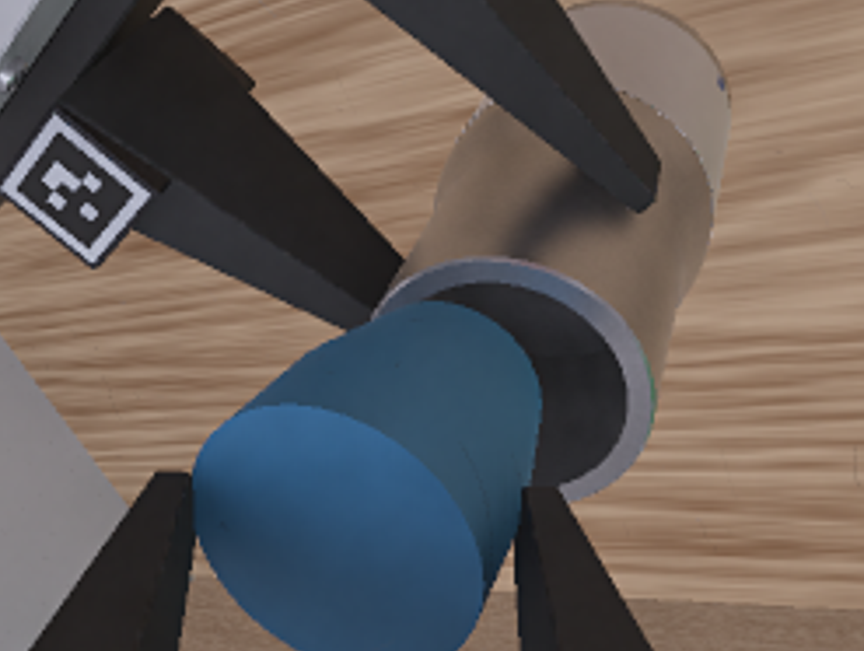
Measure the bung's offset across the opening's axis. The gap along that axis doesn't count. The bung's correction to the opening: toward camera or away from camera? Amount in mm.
Away from camera, 1.5 mm.

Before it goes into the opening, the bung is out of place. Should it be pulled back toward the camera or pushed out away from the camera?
Pushed out

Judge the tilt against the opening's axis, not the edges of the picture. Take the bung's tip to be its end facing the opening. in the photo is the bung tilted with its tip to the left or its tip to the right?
right

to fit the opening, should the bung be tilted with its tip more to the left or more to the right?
left

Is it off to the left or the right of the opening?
left

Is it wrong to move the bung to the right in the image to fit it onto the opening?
No

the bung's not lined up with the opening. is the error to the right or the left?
to the left
